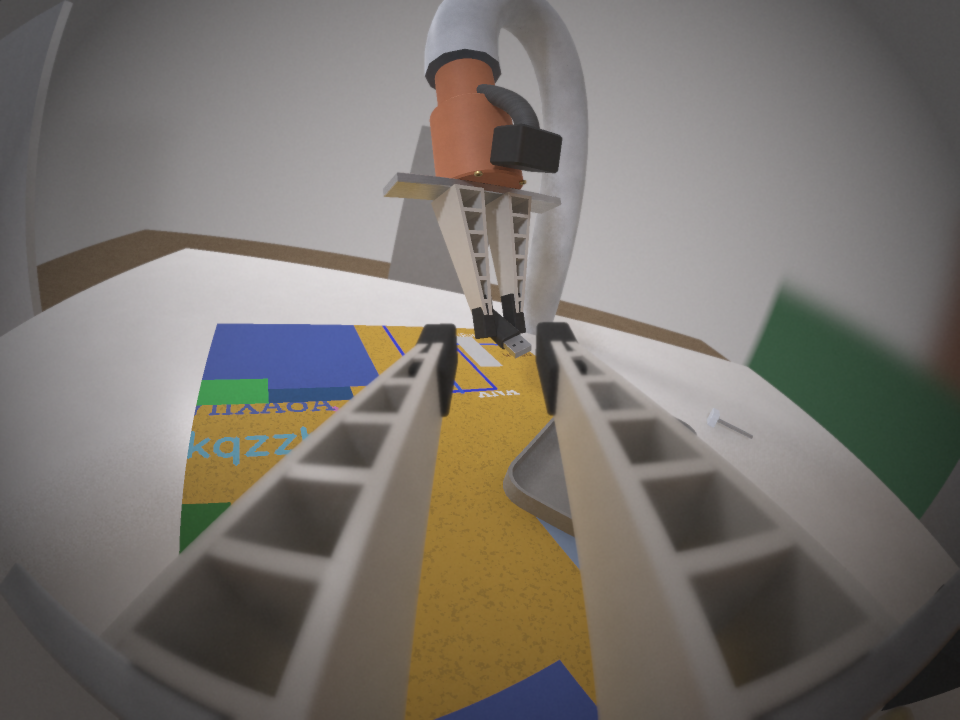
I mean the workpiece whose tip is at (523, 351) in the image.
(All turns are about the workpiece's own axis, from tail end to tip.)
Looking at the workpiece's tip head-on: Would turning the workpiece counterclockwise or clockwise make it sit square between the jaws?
Clockwise

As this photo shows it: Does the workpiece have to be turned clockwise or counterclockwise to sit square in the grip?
Clockwise

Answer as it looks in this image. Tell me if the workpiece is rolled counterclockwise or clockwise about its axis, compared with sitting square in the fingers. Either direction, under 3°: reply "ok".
Counterclockwise

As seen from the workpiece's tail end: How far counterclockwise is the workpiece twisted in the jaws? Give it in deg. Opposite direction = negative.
-20.3
